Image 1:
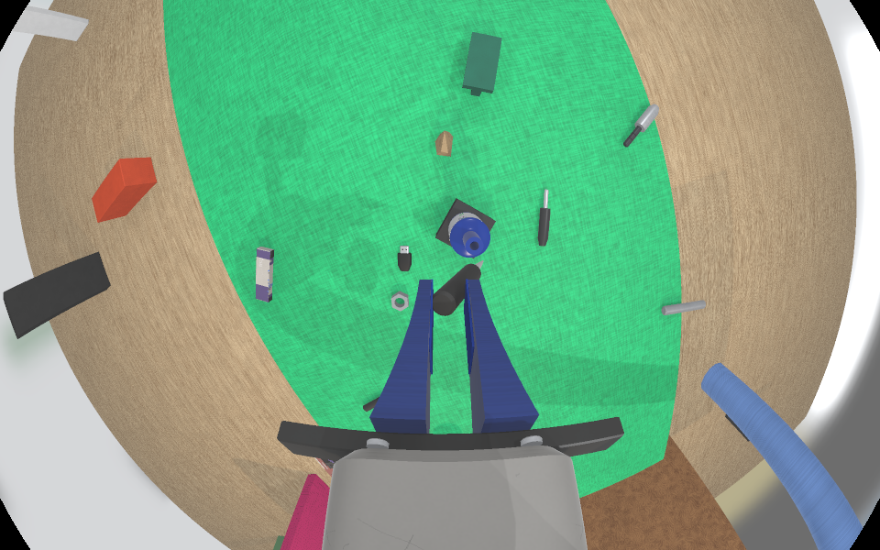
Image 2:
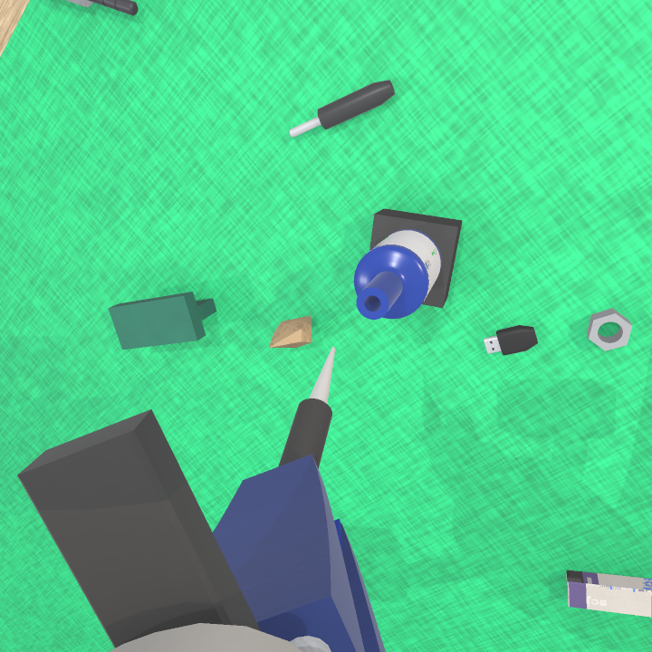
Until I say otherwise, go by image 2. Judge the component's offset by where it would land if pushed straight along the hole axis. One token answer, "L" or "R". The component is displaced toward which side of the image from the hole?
L
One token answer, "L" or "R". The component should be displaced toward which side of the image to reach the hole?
R
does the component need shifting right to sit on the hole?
yes
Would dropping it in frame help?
No
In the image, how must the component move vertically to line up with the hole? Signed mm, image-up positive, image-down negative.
+0.7 mm
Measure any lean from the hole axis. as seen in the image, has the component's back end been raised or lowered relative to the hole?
it's been lowered.
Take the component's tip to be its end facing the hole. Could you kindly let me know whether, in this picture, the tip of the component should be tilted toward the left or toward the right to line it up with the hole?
The tip should be tilted toward the right.
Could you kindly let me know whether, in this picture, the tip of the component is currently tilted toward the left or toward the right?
The tip is tilted toward the left.
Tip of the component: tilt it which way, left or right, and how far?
6° to the right
